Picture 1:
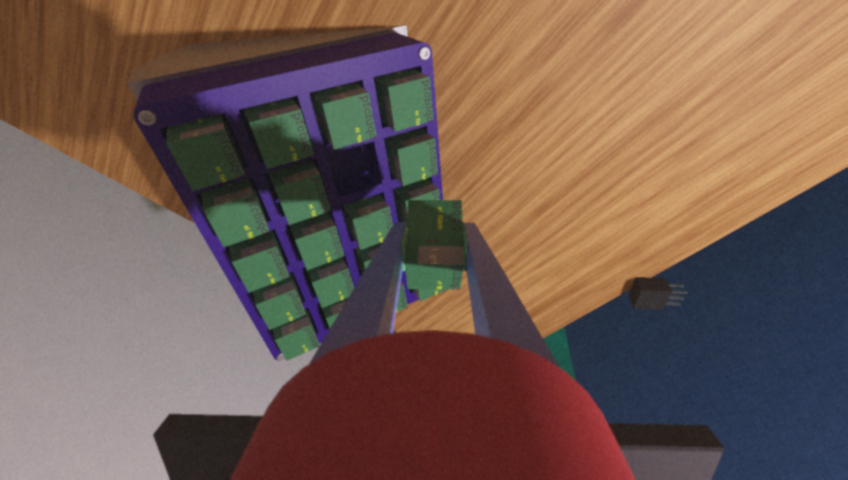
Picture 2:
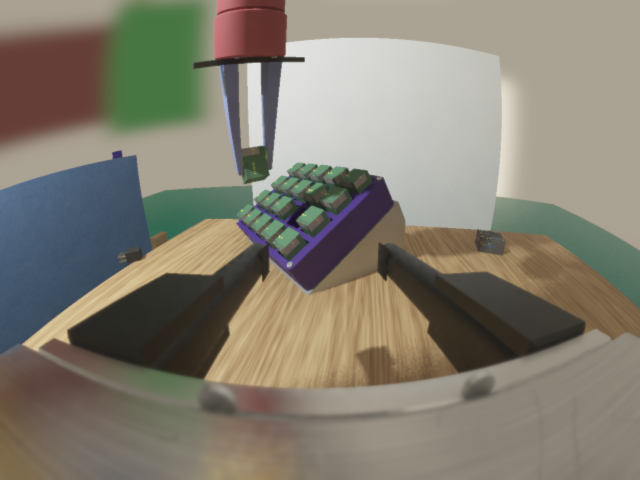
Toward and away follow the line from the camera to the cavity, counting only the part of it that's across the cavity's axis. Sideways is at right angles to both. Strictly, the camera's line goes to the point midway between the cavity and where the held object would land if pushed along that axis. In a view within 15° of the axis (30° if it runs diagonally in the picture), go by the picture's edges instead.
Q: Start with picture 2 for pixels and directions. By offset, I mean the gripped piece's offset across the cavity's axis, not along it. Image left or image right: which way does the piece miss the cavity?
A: Image left
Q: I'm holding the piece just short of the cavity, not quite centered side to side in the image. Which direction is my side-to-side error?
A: Leftward.
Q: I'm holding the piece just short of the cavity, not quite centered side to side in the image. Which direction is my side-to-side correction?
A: Rightward.
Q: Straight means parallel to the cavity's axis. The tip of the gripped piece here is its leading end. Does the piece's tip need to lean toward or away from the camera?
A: It needs to lean away from the camera.
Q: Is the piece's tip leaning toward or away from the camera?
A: It's leaning toward the camera.
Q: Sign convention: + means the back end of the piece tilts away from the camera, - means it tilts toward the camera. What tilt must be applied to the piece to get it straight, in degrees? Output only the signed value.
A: -28
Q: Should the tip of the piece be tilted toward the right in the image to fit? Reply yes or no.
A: yes
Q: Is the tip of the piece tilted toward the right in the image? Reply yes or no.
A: no
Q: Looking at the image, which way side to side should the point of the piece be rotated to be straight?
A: Right
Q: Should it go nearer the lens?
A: No
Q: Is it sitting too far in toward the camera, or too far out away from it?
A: Too far in toward the camera
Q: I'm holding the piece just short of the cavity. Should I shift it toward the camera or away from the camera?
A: I should shift it away from the camera.
